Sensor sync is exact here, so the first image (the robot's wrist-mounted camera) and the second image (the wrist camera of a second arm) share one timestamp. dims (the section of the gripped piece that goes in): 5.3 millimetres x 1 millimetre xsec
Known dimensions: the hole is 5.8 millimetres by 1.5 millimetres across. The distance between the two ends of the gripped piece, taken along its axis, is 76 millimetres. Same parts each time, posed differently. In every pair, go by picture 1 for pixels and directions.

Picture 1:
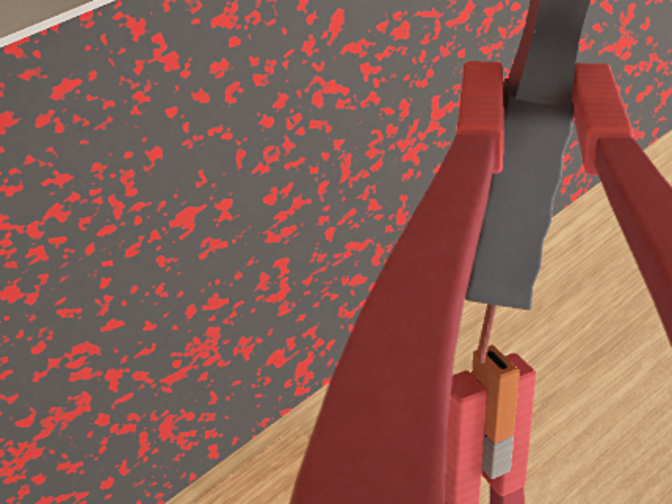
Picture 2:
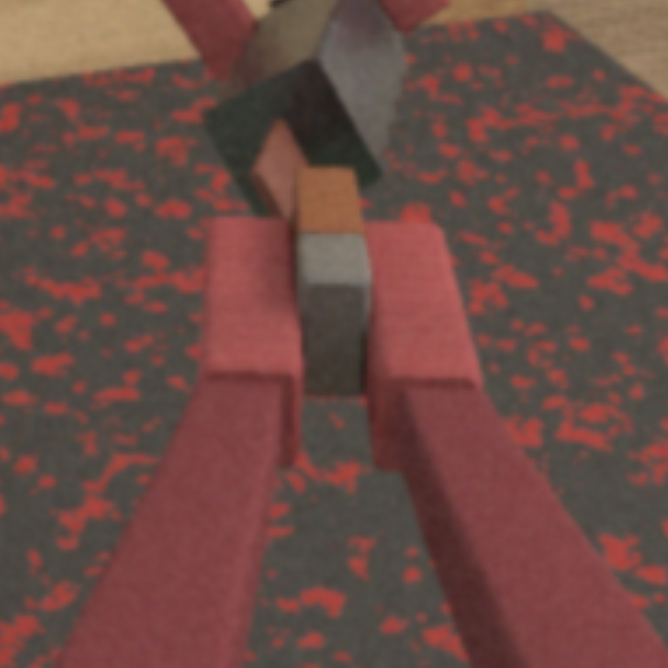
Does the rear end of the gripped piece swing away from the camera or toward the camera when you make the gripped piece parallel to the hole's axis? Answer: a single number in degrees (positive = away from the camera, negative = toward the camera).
-4.7
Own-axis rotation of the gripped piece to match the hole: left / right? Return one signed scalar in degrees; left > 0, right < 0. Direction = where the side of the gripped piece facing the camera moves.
-31.4
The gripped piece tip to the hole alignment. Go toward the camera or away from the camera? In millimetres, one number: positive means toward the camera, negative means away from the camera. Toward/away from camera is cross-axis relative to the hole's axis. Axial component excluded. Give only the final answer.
-3
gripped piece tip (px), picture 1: (480, 355)
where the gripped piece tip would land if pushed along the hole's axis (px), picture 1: (479, 368)

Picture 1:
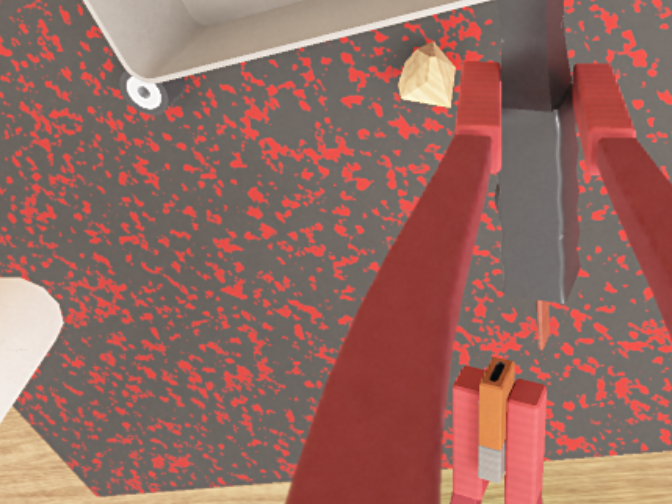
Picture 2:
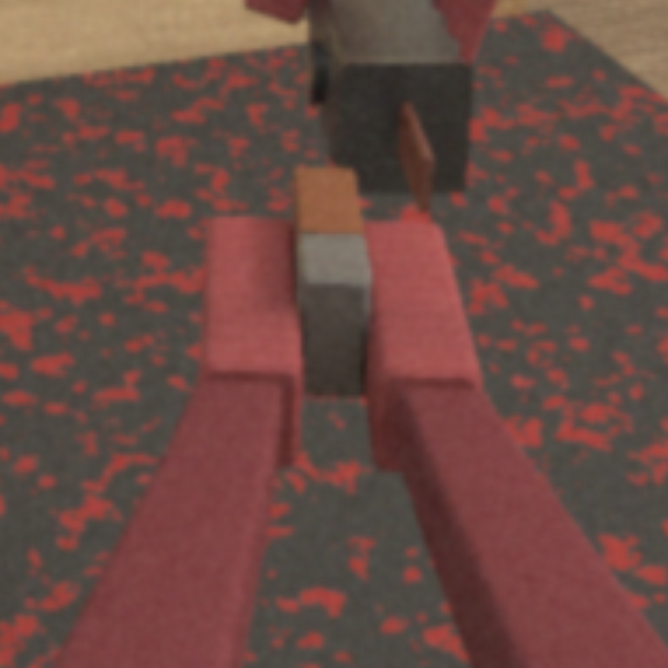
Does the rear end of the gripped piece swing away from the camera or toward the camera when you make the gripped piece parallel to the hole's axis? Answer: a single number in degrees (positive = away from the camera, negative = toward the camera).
1.2
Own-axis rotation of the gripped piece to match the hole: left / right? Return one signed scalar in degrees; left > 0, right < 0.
-0.7
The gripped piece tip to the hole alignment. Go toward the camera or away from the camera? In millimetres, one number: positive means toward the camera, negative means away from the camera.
-2
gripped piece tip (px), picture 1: (544, 341)
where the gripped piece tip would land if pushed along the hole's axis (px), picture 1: (542, 382)

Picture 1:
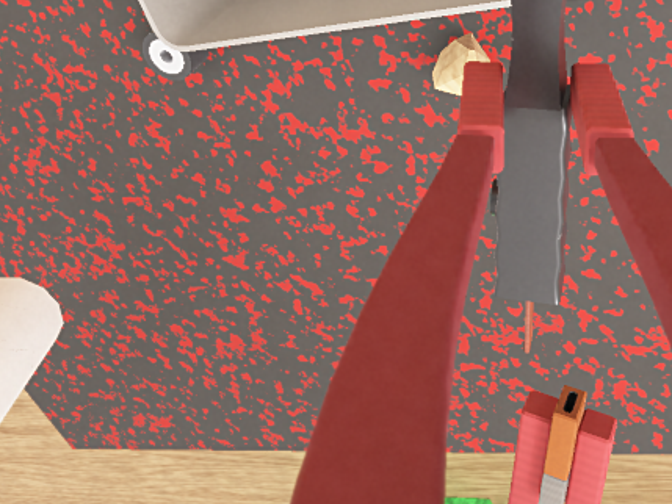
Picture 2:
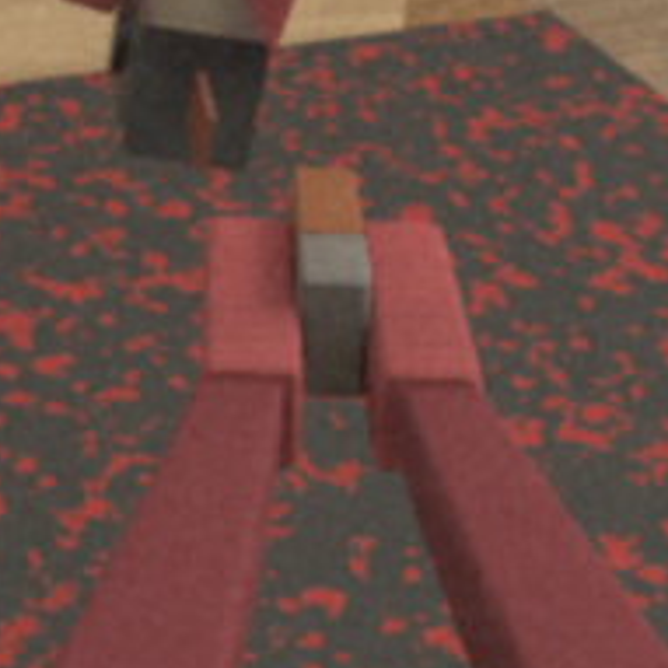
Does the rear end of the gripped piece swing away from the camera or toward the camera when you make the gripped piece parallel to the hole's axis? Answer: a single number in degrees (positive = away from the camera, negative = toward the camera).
-0.9
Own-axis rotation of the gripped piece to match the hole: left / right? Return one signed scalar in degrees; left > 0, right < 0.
9.3
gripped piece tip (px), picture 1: (528, 344)
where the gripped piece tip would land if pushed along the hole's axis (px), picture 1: (520, 393)

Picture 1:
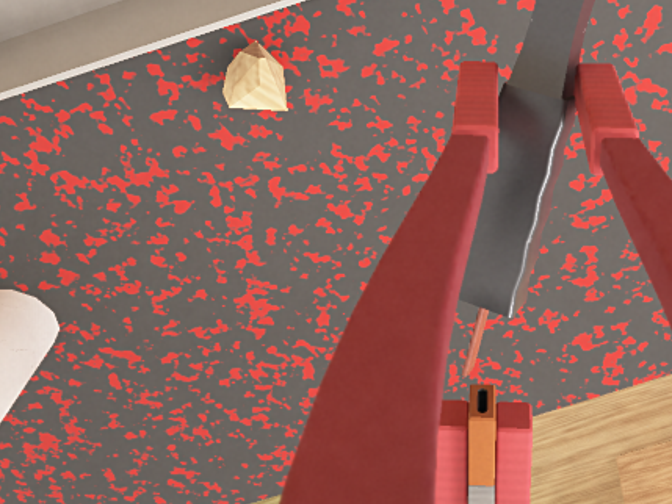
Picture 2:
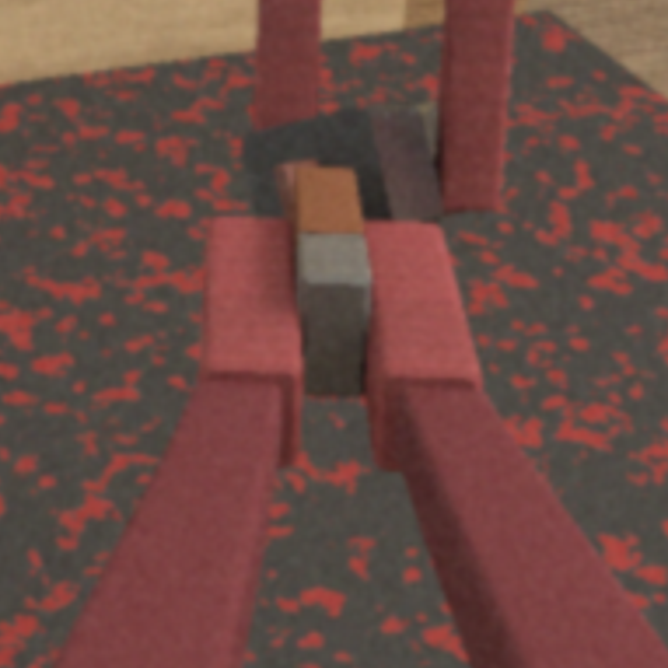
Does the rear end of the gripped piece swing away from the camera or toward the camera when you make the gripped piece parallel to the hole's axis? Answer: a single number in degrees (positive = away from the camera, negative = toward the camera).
-15.5
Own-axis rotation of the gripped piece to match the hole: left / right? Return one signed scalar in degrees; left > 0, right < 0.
-17.0
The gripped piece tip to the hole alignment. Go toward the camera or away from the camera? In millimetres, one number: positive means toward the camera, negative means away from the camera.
0
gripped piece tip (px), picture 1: (467, 371)
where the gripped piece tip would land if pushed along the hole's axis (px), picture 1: (467, 399)

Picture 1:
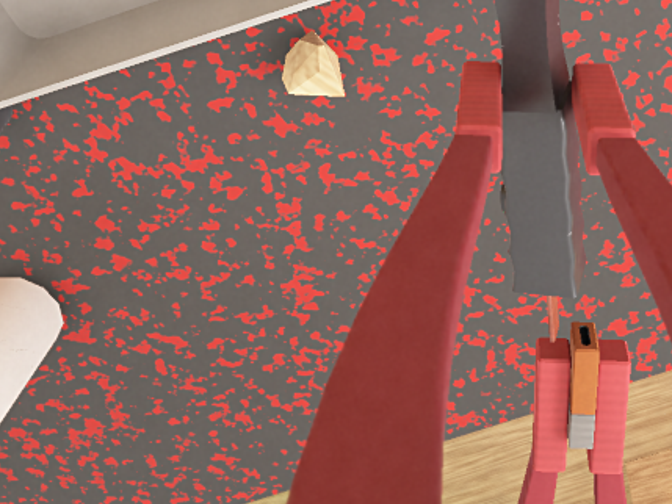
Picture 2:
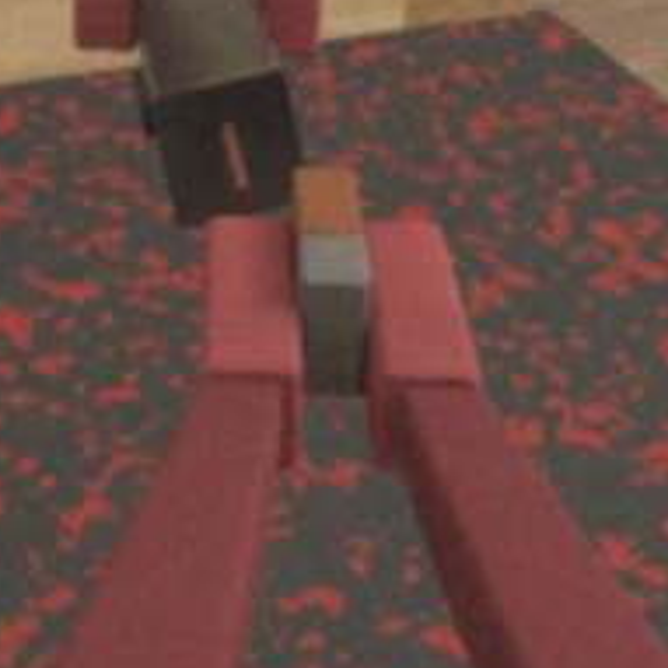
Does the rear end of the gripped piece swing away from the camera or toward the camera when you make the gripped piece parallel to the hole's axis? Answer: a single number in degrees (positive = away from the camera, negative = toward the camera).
3.9
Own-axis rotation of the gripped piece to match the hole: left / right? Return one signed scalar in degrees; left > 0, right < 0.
-13.8
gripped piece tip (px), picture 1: (554, 333)
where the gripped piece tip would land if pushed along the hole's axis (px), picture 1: (554, 334)
